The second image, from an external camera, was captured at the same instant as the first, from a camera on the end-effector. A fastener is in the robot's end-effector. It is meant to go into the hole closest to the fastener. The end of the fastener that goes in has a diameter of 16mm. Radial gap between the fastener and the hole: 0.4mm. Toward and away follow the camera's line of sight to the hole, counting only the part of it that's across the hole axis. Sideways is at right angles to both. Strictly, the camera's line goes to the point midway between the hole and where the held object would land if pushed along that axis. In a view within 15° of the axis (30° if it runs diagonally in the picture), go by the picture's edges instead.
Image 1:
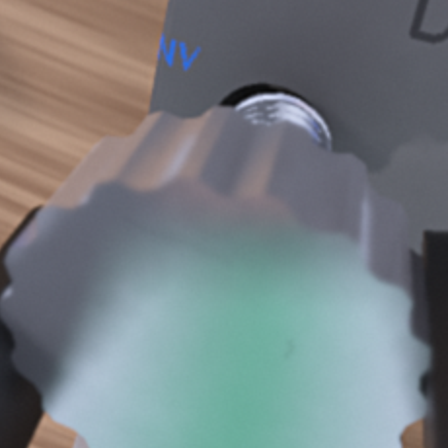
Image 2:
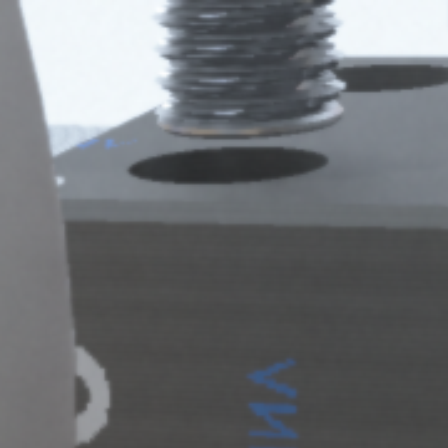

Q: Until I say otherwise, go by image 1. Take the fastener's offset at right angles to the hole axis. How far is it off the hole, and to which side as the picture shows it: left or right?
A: 1.7 mm to the right
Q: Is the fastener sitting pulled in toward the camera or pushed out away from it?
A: Pulled in toward the camera, 1.2 mm.
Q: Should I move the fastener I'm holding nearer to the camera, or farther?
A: I should move it farther.
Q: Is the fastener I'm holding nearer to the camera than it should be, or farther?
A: It's nearer than it should be.
